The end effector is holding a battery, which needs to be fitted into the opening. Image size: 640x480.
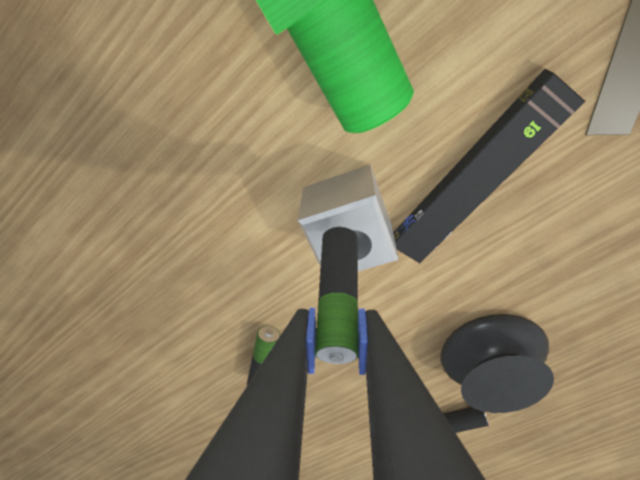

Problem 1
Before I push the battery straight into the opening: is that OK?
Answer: No. Tilt the battery's tail end 17° closer to the camera, pivoting on its tip. Move the battery 6 mm right and 12 mm farther from the camera. Then push it straight in.
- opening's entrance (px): (353, 245)
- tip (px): (339, 237)
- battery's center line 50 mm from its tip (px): (336, 355)
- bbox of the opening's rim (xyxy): [335, 230, 371, 260]
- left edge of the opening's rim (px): (335, 246)
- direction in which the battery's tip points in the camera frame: [0.05, -0.77, 0.64]
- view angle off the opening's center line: 34°
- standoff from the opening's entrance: 11 mm
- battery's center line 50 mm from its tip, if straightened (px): (340, 328)
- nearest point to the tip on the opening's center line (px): (354, 260)
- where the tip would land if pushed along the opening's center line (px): (339, 223)
